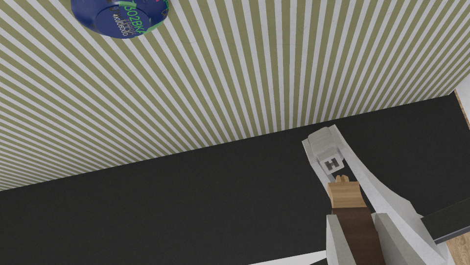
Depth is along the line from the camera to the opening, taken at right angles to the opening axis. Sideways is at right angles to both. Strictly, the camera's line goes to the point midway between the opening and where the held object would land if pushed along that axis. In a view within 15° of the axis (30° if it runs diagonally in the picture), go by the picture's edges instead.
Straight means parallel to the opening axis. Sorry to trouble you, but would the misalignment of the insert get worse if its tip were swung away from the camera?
No

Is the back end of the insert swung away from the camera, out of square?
Yes

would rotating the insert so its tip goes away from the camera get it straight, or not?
yes

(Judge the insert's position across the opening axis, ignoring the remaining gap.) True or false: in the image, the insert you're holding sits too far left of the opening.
False

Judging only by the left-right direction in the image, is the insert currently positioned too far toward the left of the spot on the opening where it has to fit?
No

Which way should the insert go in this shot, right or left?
It should go left.

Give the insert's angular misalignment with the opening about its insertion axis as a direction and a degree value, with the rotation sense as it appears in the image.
clockwise 27.8 deg

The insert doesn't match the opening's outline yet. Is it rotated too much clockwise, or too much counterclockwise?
It's rotated too much clockwise.

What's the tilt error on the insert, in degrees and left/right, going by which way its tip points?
5.6° right
